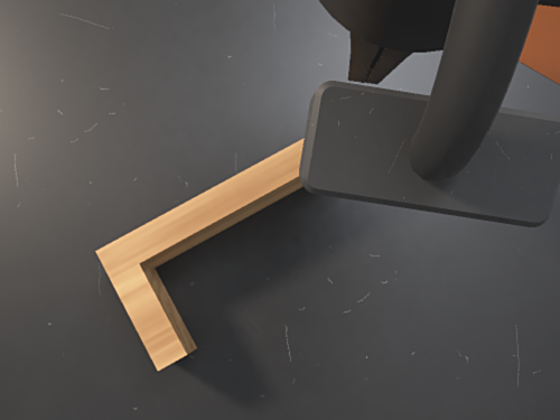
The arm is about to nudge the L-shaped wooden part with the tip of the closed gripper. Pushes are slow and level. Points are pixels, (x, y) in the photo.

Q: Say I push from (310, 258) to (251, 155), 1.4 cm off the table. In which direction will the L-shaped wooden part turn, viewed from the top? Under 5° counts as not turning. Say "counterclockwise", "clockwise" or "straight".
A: counterclockwise

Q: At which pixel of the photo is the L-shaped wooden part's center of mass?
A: (215, 229)

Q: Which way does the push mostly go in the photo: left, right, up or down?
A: up
